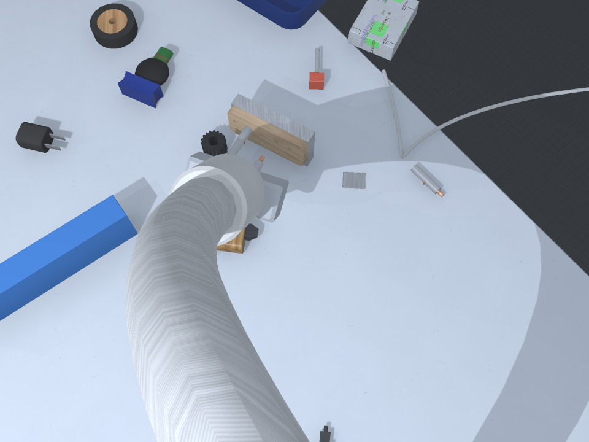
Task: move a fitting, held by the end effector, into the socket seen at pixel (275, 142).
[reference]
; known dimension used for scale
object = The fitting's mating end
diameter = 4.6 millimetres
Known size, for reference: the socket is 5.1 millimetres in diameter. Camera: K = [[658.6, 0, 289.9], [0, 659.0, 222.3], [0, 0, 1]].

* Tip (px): (263, 156)
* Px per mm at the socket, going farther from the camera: 0.4
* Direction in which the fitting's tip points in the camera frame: [0.45, -0.86, 0.22]
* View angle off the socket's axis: 66 degrees
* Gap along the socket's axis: 17.4 mm
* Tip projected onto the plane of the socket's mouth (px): (271, 143)
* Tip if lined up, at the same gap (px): (267, 155)
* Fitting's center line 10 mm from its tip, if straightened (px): (258, 164)
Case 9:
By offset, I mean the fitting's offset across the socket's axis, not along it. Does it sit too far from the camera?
Yes.
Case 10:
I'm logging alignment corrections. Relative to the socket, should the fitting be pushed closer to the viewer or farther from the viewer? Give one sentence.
It should be pushed closer to the viewer.
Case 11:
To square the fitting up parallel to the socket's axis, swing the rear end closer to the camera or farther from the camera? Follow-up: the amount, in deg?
Unclear from this view: probably between 30 degrees closer and 11 degrees farther. I'd look again from closer, or from another side.
